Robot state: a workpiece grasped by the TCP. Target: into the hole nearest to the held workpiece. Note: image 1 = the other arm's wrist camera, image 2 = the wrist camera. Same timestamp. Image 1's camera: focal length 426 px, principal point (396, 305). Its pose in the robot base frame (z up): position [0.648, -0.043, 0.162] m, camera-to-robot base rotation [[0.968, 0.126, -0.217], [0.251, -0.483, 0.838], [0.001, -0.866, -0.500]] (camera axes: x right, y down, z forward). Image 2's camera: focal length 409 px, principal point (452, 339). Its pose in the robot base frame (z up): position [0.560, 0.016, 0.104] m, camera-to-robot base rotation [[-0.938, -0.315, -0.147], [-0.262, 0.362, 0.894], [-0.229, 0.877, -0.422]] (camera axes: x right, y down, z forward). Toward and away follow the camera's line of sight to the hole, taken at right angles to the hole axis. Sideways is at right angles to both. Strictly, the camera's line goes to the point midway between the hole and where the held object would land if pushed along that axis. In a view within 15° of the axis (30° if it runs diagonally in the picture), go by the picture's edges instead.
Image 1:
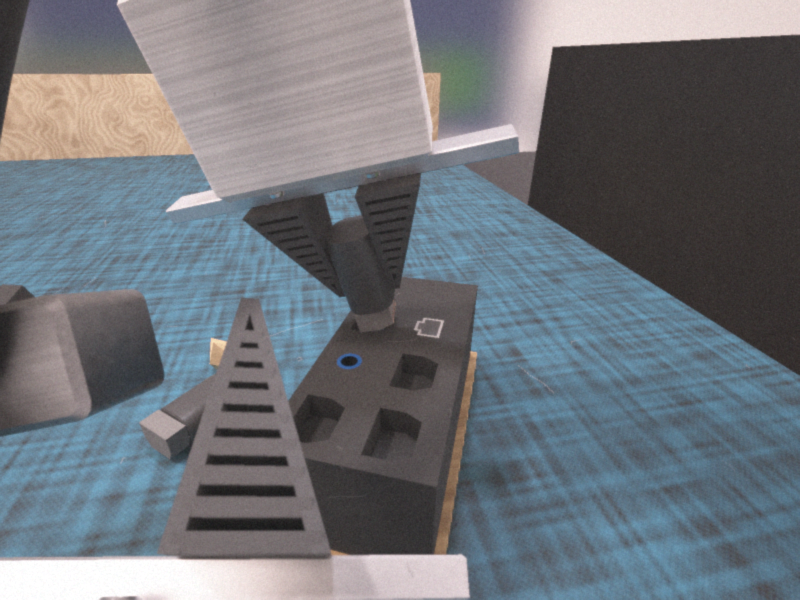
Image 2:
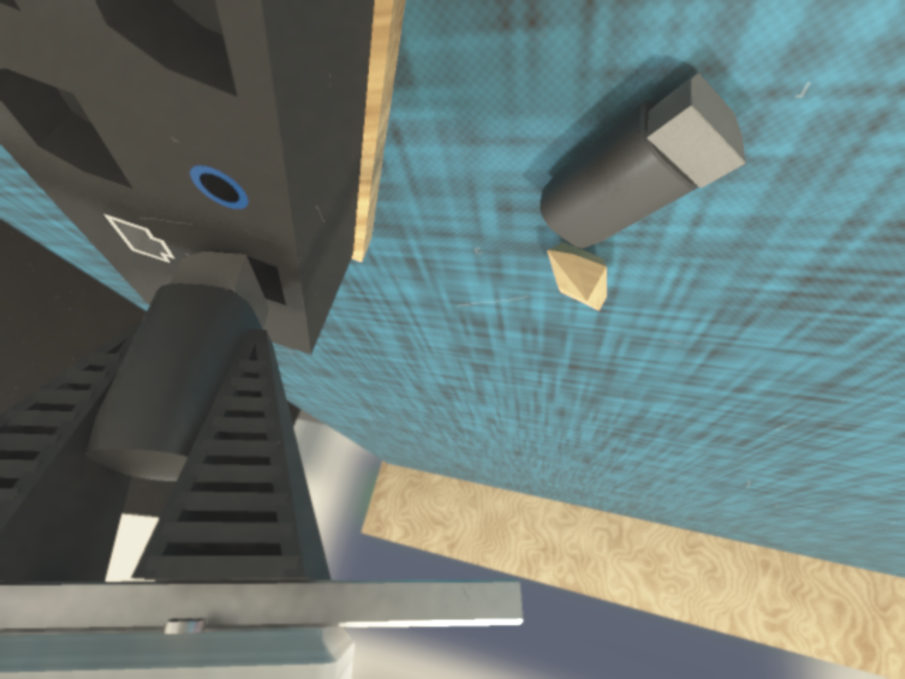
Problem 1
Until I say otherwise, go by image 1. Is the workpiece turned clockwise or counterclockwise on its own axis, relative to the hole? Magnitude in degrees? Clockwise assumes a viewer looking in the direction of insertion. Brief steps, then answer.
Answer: Across its tip, its midline runs from (363, 318) to (395, 313)
Matched to the hole, that would run from (364, 316) to (394, 315)
So it's rolled about 9° counterclockwise
So: counterclockwise, 9°
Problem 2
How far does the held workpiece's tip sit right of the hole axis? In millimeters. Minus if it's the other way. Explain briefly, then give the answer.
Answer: Tip at (379, 315), hole at (373, 319)
Gap along the axis ≈ 4.1 mm
Pushed straight in, it lands at (379, 323)
Its miss has a component of 5.8 px right
Scale that way ≈ 2.19 px/mm
Offset = 5.8 / 2.19 = 2.6 mm
So: +2.6
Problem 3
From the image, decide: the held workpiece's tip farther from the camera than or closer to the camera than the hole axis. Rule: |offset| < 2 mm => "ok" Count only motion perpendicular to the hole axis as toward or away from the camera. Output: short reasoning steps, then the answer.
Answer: Image 1: tip at (379, 315), hole at (373, 319)
Image 2: tip at (227, 280), hole at (251, 277)
Let g be the gap along the axis, d the offset away from image 1's camera, and s the offset to the right in image 1
s ≈ 2.7 mm
In image 1 it looks 1.5 mm out along the axis: 0.85 g + 0.53 d = 1.5
In image 2 it looks -4.3 mm across the axis (right is positive): 0.62 d - 0.79 s = -4.3
Solving: g = 3.9 mm, d = -3.5 mm
So: closer
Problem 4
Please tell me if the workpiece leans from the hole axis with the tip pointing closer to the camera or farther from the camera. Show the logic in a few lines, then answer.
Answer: If it were straight, the workpiece would be seen about 59° from end-on
It's seen about 54° from end-on
Its tail end leans 59 - 54 = 5° closer to the camera, so its tip points farther from the camera
So: farther
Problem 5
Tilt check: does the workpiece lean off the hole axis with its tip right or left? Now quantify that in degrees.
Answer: right, 14°
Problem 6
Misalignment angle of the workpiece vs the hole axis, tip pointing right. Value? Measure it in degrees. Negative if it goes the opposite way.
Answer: +14
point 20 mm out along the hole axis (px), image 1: (372, 280)
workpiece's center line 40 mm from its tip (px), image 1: (353, 238)
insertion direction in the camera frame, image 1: [0.00, 0.87, 0.50]
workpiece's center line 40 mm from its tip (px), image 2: (166, 444)
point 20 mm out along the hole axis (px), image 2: (213, 348)
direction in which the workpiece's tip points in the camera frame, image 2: [-0.01, -0.85, 0.53]
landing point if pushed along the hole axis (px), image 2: (234, 267)
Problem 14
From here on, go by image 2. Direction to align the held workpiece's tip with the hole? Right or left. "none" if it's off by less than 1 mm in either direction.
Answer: right
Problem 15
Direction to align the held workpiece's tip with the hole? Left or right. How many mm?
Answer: right, 4.3 mm
